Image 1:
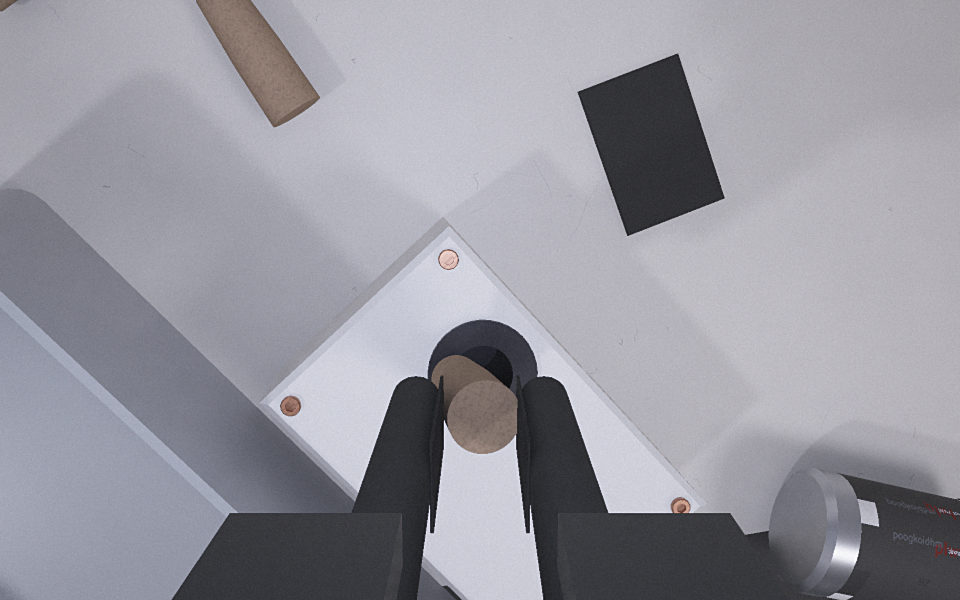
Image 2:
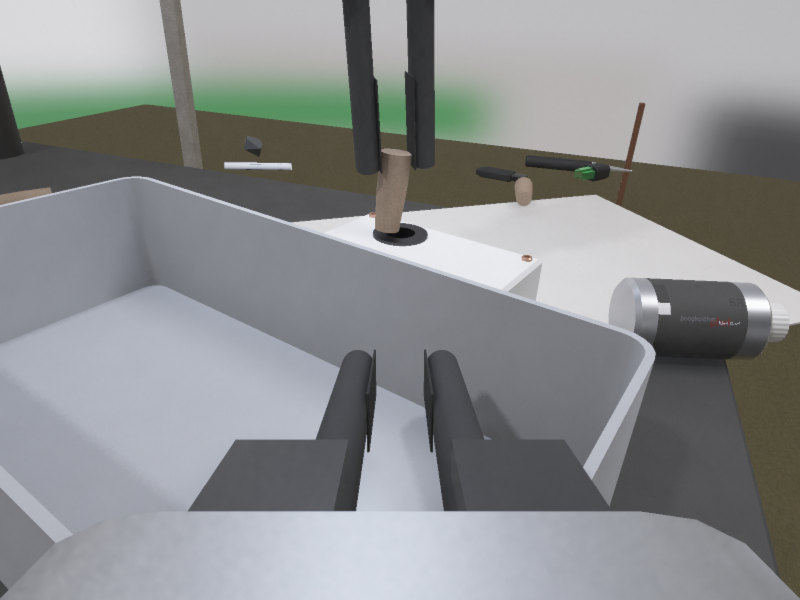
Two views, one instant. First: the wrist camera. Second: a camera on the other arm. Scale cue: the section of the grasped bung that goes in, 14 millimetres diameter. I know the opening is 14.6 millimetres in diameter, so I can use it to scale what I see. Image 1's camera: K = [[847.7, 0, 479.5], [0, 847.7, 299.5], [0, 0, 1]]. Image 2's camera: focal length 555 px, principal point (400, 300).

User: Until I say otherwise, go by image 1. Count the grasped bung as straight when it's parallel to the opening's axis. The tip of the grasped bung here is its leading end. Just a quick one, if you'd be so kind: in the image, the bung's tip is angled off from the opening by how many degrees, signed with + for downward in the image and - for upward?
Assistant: +2.2°
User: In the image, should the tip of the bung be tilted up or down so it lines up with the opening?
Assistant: up
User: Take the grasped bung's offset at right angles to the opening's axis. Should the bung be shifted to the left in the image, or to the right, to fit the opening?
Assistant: It should be shifted to the right.
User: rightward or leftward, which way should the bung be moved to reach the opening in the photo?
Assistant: rightward
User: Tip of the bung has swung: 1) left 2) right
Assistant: 1
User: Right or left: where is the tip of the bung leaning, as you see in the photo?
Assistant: left
